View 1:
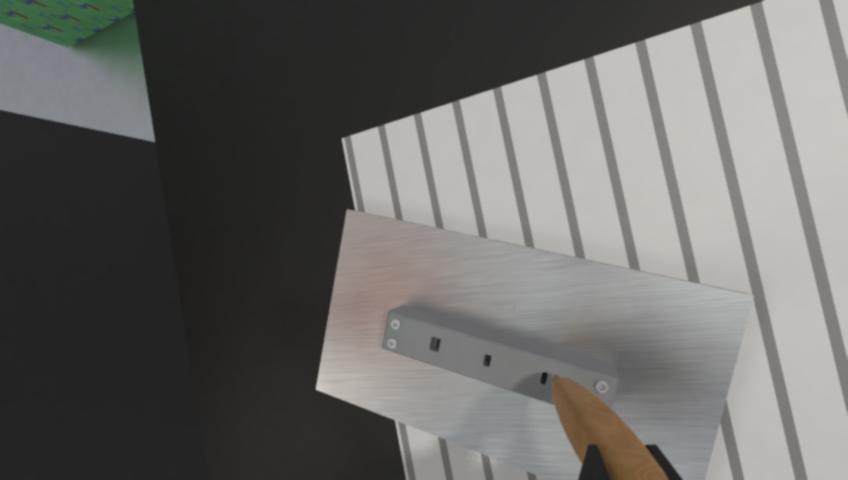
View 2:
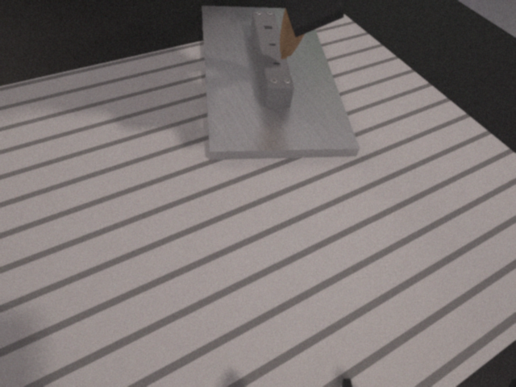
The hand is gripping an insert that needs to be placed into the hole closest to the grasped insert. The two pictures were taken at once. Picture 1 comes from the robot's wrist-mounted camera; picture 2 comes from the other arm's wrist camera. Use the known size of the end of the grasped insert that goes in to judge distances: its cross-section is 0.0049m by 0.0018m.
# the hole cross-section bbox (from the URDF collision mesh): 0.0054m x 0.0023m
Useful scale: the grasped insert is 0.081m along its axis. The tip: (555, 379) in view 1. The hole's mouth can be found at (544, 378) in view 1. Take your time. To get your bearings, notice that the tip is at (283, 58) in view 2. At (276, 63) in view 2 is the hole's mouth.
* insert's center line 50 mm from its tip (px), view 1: (613, 456)
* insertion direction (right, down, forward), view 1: [0.34, -0.02, 0.94]
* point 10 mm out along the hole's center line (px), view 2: (278, 51)
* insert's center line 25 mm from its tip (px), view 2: (291, 34)
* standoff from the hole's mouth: 7.5 mm
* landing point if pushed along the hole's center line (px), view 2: (282, 67)
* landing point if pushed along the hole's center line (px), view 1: (556, 373)
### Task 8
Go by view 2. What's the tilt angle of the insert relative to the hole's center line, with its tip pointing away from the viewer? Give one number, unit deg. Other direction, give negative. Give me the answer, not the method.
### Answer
20
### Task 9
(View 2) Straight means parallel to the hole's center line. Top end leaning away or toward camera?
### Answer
toward
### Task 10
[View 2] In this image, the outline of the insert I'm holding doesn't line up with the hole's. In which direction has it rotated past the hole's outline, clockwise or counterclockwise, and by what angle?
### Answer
Counterclockwise, 11°.
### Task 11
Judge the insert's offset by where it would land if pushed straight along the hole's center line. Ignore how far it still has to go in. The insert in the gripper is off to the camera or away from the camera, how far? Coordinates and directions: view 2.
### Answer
To the camera, 3.4 mm.
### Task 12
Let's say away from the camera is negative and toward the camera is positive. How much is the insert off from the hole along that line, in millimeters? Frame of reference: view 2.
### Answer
+3.4 mm
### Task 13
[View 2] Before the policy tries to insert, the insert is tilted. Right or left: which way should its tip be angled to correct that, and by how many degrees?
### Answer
Right, 5 degrees
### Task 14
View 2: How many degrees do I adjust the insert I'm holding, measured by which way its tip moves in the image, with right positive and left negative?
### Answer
5°
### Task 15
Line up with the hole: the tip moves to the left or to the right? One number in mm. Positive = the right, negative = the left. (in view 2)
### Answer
-4.3
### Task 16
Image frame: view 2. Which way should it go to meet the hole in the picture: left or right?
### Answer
Left
